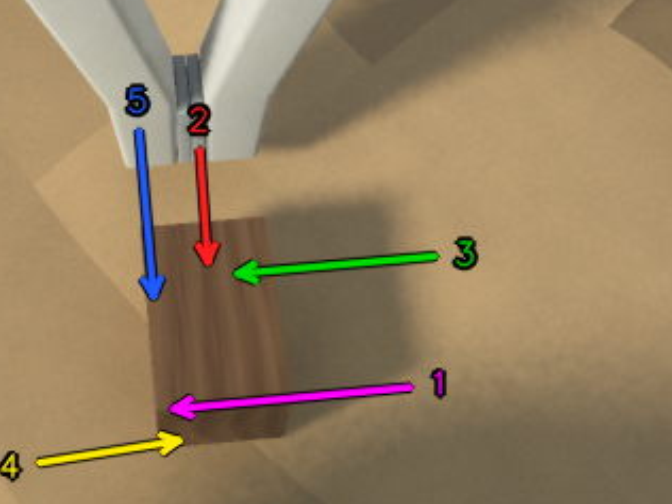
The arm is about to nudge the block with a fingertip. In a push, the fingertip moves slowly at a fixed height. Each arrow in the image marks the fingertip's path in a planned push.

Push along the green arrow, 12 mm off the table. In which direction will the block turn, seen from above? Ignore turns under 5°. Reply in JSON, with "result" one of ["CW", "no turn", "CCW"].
{"result": "CCW"}
